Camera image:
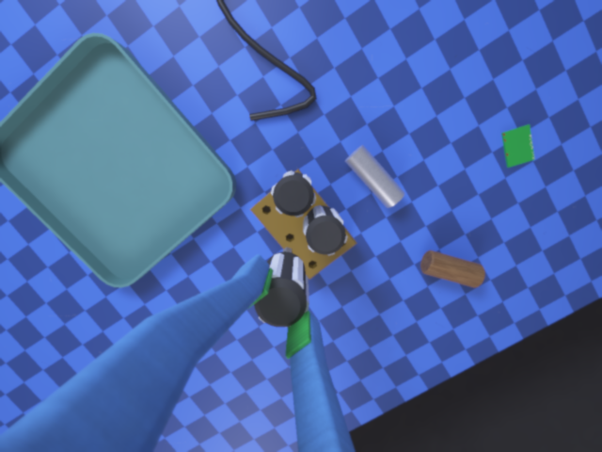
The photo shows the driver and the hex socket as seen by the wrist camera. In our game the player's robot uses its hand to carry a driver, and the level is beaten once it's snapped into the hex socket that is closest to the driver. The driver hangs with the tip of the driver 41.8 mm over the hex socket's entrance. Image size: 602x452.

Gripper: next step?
It's lined up and straight, so slide it straight in.
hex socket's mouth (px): [290, 237]
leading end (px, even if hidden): [287, 251]
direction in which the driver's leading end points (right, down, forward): [0.00, -0.21, 0.98]
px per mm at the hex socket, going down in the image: 1.1
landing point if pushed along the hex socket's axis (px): [290, 237]
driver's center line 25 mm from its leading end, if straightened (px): [286, 262]
